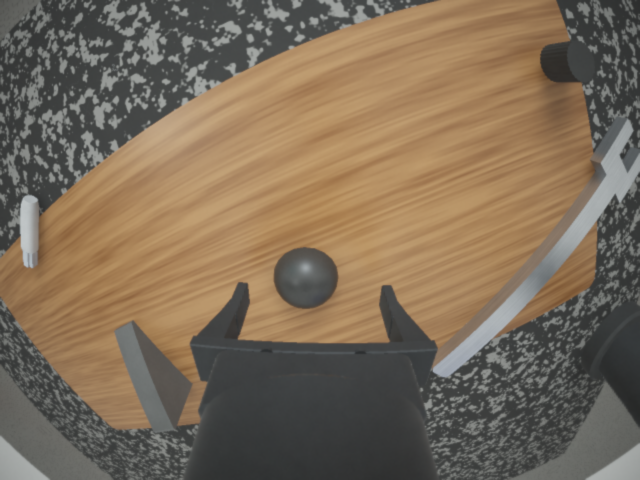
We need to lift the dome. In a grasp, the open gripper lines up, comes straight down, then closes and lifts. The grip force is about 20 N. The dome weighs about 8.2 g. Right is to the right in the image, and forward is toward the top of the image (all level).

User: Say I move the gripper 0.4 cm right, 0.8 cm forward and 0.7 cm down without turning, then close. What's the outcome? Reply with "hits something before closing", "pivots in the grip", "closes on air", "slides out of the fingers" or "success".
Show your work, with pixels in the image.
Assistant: Open fingertips: (256, 272) and (385, 274)
Their height above the table: 1.3 cm
Way in: clear.
The fingers overlap it by 0.5 cm from their tips.
They meet a corner or a slope.
That's too steep for friction to hold.
Answer: slides out of the fingers

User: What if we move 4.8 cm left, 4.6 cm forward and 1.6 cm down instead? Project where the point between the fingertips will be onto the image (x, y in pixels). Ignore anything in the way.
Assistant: (222, 201)
